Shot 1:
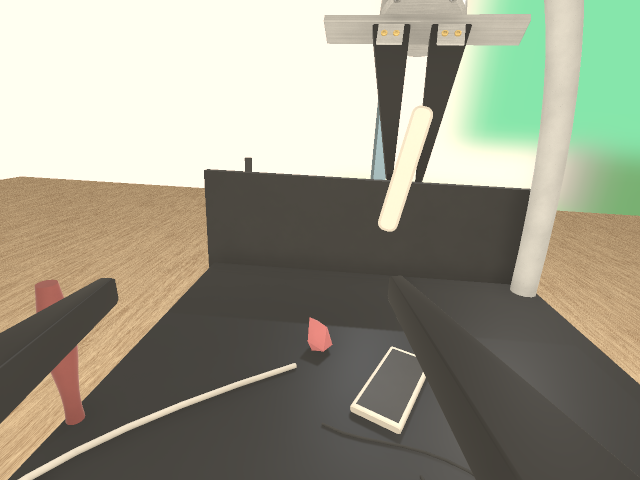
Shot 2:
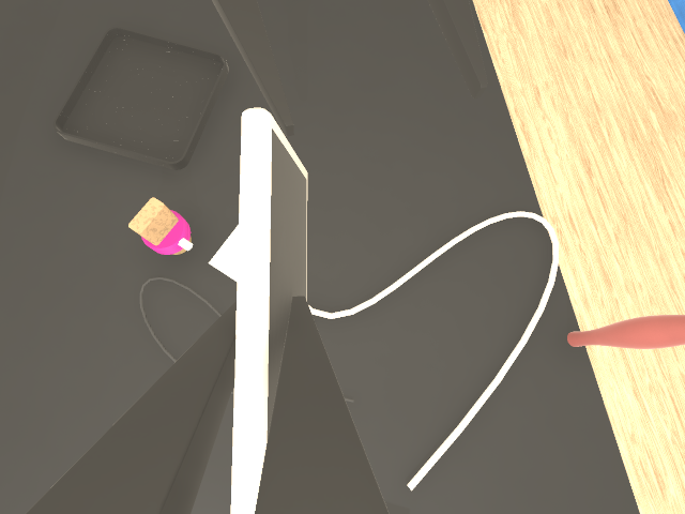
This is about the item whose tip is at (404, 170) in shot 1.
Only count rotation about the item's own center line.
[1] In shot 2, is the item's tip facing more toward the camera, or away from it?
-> Away

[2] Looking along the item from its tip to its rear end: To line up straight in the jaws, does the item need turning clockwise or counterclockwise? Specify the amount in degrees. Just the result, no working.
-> Counterclockwise, 11 degrees
